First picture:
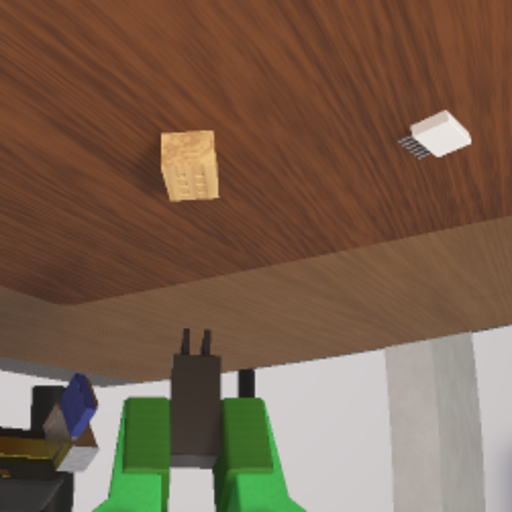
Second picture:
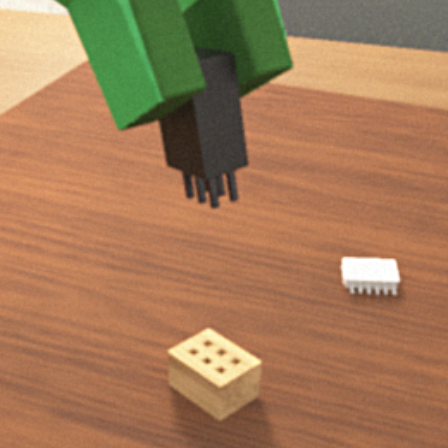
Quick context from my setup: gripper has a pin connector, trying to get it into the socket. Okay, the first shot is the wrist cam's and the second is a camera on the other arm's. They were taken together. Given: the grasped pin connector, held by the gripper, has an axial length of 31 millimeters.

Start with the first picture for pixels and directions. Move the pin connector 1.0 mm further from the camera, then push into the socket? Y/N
No. Swing the pin connector's tail end 11 degrees further from the camera, pivoting on its leading end. Turn it 9 degrees anticlockwise, as seen from its tail end. Then make that move, and guide it straight in.
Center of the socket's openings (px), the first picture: [191, 184]
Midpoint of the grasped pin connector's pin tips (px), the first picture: [195, 338]
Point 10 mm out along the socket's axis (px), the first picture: [192, 216]
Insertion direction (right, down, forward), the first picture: [0.00, -0.95, 0.33]
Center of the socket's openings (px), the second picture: [214, 356]
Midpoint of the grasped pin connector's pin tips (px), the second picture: [212, 199]
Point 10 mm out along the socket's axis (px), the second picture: [214, 324]
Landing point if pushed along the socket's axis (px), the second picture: [211, 354]
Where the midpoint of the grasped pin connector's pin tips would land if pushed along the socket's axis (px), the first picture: [191, 182]
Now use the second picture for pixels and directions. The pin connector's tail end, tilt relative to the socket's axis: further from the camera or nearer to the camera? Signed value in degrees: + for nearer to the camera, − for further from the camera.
-8
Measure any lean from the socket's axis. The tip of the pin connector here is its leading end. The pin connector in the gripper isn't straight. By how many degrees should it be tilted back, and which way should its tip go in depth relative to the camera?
8°, tip away from the camera
